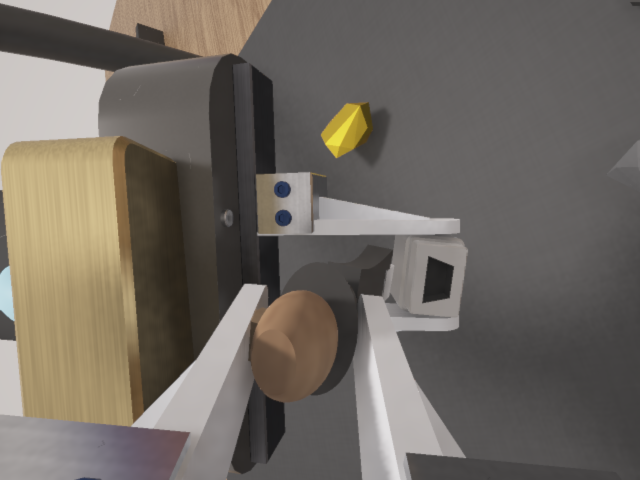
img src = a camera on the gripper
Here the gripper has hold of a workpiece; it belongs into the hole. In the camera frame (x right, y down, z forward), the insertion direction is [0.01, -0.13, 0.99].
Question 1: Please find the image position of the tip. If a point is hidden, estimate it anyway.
[379, 277]

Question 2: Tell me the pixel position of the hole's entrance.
[438, 281]

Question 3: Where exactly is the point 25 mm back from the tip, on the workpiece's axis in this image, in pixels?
[348, 302]

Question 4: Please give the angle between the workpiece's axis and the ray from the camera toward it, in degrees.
18.1

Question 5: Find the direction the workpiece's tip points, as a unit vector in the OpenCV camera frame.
[0.38, -0.11, 0.92]

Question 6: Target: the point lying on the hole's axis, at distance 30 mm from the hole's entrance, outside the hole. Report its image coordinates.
[485, 319]

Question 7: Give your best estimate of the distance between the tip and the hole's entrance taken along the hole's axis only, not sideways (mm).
1.5

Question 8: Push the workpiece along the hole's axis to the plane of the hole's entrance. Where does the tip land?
[378, 276]

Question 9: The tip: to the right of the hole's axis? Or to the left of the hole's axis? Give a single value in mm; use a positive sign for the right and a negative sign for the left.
-15.4

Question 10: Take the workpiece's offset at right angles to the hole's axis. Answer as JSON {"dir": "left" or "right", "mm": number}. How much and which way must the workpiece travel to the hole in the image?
{"dir": "right", "mm": 15.4}

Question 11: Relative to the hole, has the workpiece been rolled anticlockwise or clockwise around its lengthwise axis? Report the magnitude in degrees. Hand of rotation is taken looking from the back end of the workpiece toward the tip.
3.0° clockwise

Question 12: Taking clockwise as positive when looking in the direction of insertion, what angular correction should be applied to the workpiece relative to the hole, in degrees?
-3.0°

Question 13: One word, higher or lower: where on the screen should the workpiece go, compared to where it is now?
lower

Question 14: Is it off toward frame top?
Yes

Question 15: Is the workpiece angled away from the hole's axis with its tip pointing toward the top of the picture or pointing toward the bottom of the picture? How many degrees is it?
0.9° down

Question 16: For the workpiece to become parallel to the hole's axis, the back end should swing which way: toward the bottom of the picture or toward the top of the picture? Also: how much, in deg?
0.9° down

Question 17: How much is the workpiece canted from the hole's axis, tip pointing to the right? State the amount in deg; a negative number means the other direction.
+21.9

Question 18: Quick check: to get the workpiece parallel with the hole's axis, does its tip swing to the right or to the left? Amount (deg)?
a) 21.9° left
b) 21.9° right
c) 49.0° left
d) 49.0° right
a
